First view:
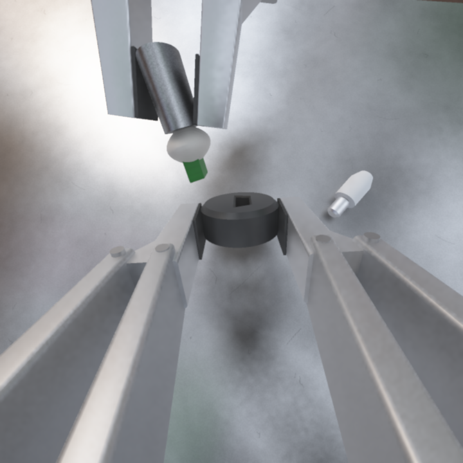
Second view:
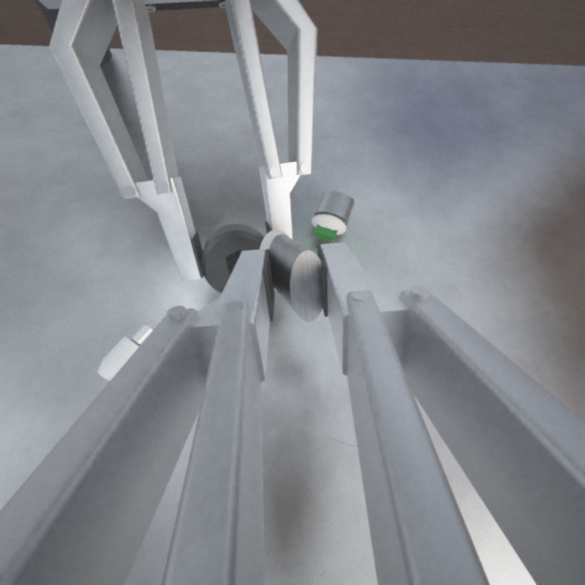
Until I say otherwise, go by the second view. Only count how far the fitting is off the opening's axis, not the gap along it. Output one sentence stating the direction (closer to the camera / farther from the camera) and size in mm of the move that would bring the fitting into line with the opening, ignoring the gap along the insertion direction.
Move it 11.0 mm farther from the camera.
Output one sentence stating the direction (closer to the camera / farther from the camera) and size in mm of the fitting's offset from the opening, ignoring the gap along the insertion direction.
The fitting is 11.0 mm closer to the camera.
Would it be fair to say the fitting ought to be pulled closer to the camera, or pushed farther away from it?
pushed
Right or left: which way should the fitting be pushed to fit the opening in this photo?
It should be pushed to the left.
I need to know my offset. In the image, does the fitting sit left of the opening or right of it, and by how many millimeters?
Right of it, 18.1 mm
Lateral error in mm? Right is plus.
18.1 mm
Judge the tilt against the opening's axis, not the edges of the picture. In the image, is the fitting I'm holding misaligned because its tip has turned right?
No
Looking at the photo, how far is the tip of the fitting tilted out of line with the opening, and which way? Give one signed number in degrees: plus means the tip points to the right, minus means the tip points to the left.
-12°
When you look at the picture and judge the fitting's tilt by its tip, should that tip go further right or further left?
The tip should go further right.
